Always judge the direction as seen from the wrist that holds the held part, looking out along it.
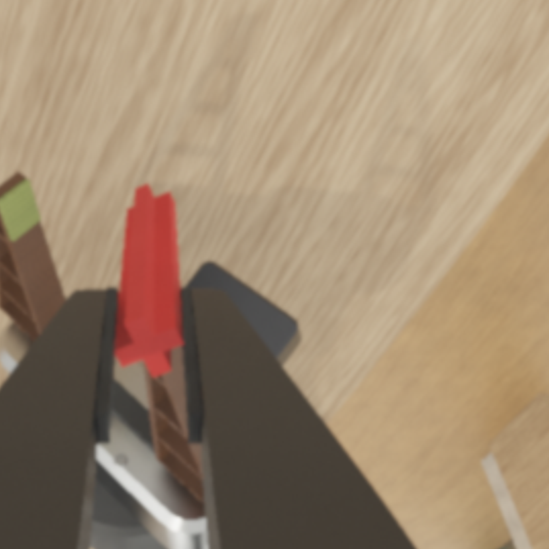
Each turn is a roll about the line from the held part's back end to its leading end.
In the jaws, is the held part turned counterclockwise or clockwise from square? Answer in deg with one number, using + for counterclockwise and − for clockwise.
24
